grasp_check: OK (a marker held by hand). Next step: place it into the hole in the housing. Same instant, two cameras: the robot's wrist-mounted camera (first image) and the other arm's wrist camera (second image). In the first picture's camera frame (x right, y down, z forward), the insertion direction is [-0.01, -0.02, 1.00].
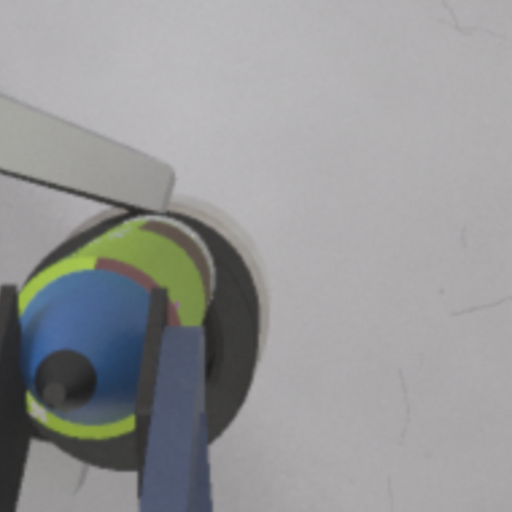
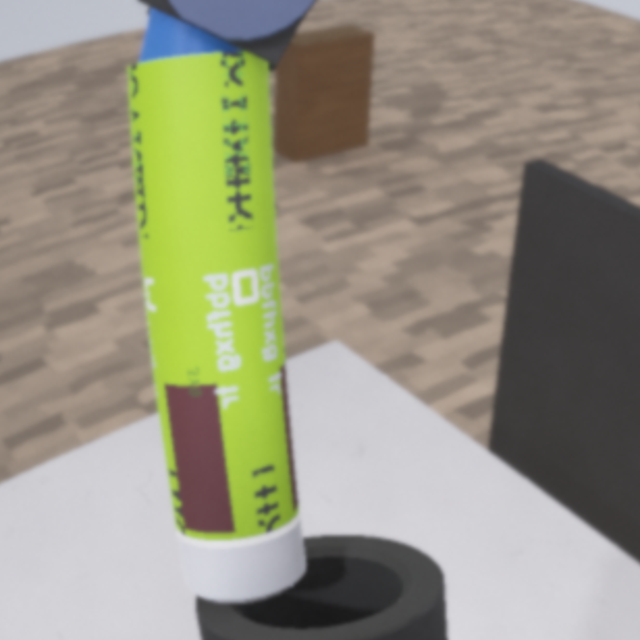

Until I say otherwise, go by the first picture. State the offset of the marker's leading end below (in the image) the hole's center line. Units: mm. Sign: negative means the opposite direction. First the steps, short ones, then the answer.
Leading end at (153, 277), hole at (131, 347)
Gap along the axis ≈ 1.1 mm
Pushed straight in, it lands at (153, 276)
Its miss has a component of 71.1 px toward the top of the picture
Scale that way ≈ 7.09 px/mm
Offset = 71.1 / 7.09 = 10.0 mm
Answer: -10.0
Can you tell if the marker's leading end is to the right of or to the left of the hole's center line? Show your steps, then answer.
Leading end at (153, 277), hole at (131, 347)
Gap along the axis ≈ 1.1 mm
Pushed straight in, it lands at (153, 276)
Its miss has a component of 22.0 px right
Scale that way ≈ 7.11 px/mm
Offset = 22.0 / 7.11 = 3.1 mm
Answer: Right
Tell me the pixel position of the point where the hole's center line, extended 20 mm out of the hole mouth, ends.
(116, 369)
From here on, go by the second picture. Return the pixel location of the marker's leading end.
(246, 577)
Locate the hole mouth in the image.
(318, 583)
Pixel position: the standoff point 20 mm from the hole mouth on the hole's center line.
(304, 448)
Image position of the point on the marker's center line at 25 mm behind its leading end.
(224, 407)
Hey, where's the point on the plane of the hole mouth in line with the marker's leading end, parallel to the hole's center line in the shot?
(247, 584)
